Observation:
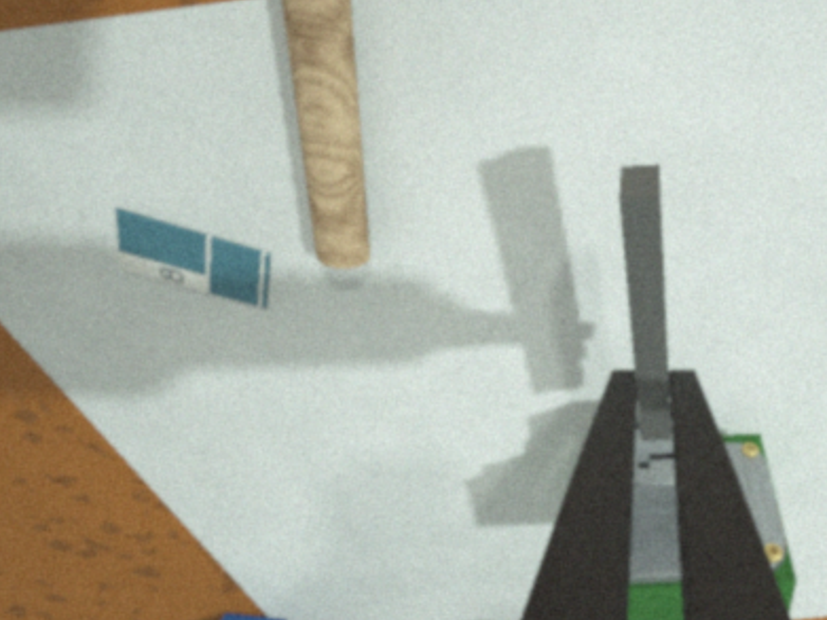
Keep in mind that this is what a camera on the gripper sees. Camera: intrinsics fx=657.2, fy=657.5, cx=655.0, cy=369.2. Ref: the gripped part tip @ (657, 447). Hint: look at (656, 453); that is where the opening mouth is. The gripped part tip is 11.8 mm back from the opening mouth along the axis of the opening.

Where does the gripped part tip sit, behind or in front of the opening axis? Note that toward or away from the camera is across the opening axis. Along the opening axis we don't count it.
In front
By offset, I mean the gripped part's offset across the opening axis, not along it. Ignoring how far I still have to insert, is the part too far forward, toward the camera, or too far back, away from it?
It's too far forward.
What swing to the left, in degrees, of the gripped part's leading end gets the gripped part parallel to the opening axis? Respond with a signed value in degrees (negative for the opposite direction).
2.4
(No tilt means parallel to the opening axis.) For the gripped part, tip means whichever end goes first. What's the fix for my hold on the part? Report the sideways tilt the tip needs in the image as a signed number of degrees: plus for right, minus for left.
-2.4°
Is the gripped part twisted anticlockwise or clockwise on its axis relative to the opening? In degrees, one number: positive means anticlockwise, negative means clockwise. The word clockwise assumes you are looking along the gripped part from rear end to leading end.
-2.5
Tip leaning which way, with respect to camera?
Away from the camera.
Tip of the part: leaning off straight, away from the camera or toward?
Away
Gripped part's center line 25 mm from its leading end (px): (653, 383)
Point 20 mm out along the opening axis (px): (656, 406)
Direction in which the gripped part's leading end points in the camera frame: [0.05, 0.75, 0.66]
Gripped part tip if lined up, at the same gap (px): (656, 426)
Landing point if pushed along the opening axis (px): (657, 474)
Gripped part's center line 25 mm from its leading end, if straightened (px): (657, 381)
